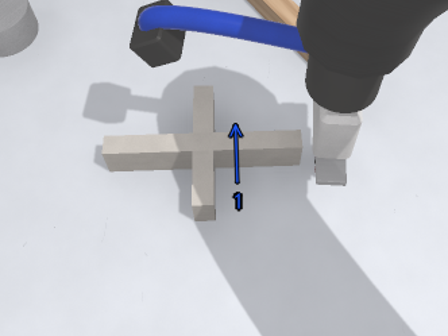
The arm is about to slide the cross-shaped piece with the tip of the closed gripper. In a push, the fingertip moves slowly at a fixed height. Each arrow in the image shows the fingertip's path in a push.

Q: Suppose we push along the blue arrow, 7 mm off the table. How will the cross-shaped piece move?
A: It slides, and turns counterclockwise by about 35° (seen from above).
